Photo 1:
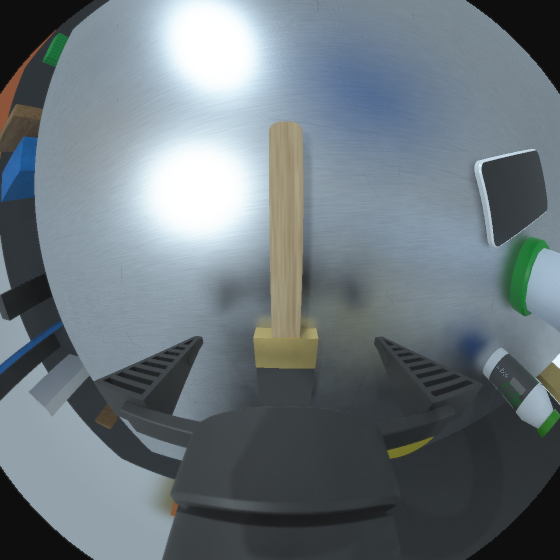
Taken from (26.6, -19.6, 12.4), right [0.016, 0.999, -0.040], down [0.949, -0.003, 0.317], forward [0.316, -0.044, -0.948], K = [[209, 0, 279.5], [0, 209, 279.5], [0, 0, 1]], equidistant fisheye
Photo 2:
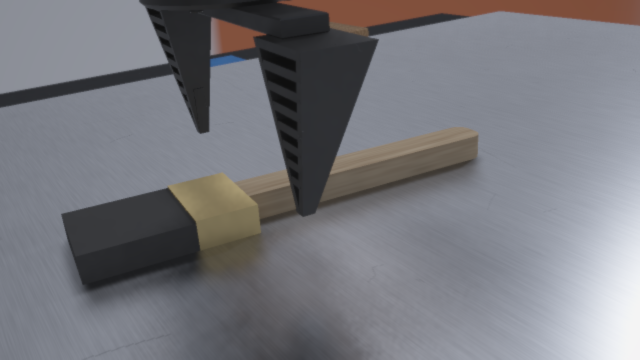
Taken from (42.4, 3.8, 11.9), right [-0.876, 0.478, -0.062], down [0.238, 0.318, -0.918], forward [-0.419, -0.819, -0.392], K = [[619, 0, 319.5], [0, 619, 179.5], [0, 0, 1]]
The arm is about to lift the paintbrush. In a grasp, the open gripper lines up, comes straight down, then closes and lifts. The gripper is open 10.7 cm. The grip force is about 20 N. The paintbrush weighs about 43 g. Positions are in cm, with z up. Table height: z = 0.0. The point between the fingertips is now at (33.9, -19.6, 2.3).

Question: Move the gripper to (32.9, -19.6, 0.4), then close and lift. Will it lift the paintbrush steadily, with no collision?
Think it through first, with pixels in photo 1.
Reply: Open fingertips: (210, 311) and (367, 311)
Their height above the table: 0.4 cm
Way in: clear.
The fingers overlap it by 0.8 cm from their tips.
Width at the pads: 1.7 cm
Once gripped, the pads press on it head-on.
Weight: about 43 g
Center of mass: (286, 321), 0.5 cm horizontally from the middle of where it's gripped
The pads can hold that.
Answer: Yes

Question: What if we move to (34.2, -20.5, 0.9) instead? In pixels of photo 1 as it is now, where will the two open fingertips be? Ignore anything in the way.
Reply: (199, 330) and (354, 332)

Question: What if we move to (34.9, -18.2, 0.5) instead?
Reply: (231, 338) and (379, 336)

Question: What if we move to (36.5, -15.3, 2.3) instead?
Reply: (271, 373) and (417, 362)

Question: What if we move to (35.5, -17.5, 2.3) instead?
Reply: (237, 361) and (396, 356)

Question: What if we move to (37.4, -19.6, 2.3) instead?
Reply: (212, 378) and (363, 379)

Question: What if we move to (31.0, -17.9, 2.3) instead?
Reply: (221, 296) and (407, 295)

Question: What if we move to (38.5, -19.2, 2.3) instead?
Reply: (220, 389) and (365, 389)
